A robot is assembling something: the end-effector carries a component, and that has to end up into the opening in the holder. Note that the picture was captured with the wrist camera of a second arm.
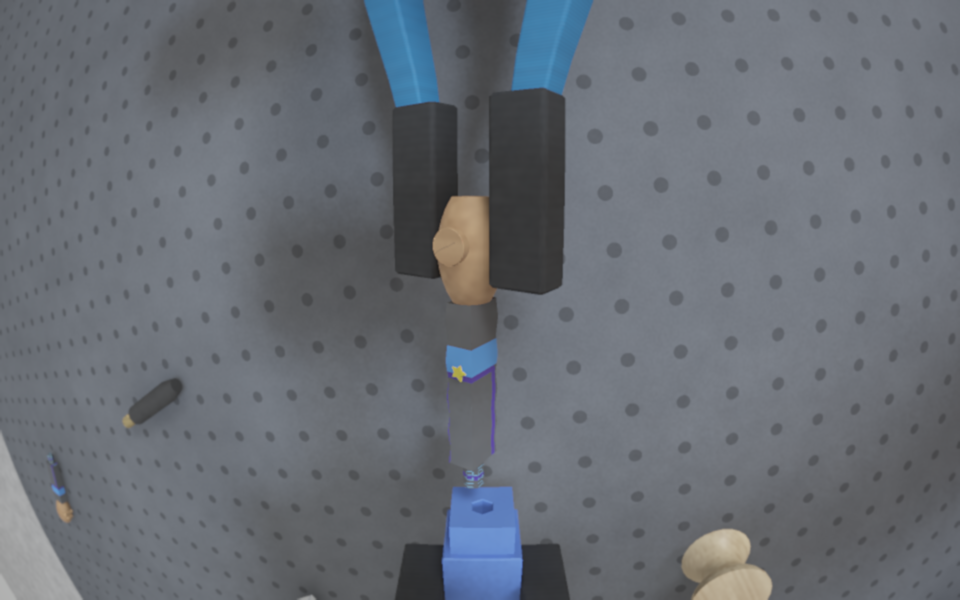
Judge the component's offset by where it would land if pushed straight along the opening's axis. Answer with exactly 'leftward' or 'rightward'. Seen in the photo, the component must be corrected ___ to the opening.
rightward
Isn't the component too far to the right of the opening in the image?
No
